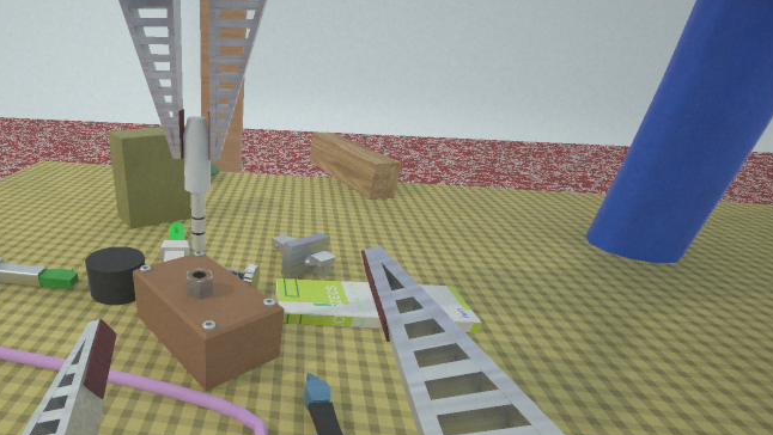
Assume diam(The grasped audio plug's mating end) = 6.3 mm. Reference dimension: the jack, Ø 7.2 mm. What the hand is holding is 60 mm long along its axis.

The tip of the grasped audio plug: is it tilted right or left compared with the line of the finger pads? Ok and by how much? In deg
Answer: 0.0°
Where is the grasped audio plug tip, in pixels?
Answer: (198, 249)
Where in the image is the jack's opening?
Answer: (199, 274)
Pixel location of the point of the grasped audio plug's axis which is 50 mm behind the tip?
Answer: (196, 142)
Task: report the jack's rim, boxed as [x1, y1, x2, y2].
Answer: [192, 271, 206, 278]
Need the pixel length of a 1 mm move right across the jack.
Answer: 2.0
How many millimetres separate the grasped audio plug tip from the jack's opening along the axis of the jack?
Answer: 13.8 mm
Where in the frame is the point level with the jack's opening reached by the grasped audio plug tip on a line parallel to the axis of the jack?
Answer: (199, 274)
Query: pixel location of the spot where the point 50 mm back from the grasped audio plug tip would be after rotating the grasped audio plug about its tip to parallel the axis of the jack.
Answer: (196, 142)
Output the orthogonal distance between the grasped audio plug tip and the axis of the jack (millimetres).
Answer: 0.0 mm
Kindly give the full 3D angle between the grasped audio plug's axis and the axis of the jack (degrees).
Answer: 0.0°
